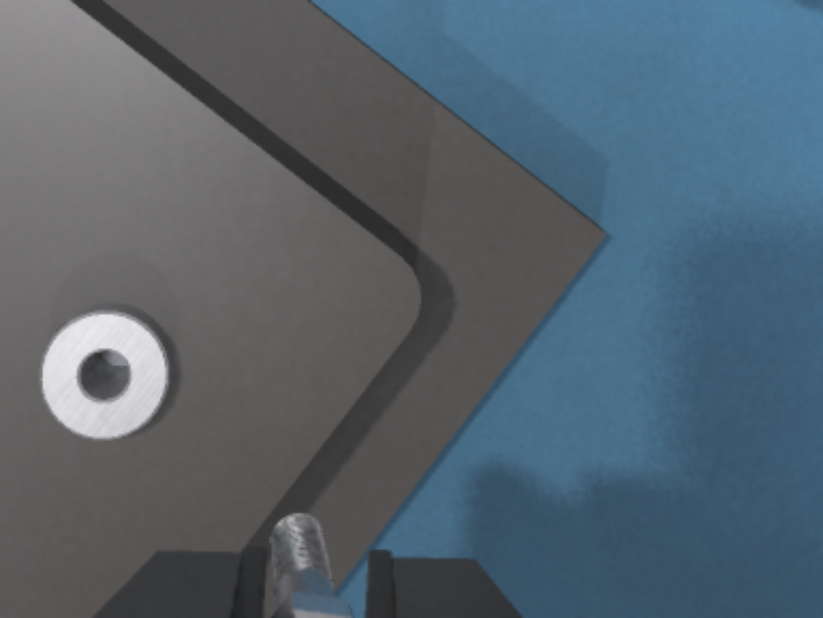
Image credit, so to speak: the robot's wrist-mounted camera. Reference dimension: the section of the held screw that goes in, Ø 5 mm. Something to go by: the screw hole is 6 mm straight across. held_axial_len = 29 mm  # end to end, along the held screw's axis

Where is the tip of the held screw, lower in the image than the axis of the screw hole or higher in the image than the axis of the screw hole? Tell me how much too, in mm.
0.4 mm higher
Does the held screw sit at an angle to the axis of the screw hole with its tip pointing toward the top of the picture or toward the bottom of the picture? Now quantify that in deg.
0°
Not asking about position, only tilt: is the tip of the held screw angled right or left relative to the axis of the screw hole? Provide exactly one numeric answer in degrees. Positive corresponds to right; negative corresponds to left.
-4
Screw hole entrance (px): (104,375)
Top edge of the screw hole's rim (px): (104,351)
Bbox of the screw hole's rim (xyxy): [79, 351, 128, 400]
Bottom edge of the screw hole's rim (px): (103,400)
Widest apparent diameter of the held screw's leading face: 54 px
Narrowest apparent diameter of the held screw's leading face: 52 px
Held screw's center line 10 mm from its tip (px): (302,577)
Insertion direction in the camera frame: [-0.08, 0.04, 1.00]
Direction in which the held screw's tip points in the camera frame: [-0.15, 0.04, 0.99]
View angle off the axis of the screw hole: 15°
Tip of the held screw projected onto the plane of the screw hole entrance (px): (313,368)
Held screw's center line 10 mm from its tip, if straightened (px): (294,578)
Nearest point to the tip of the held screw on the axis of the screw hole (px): (8,551)
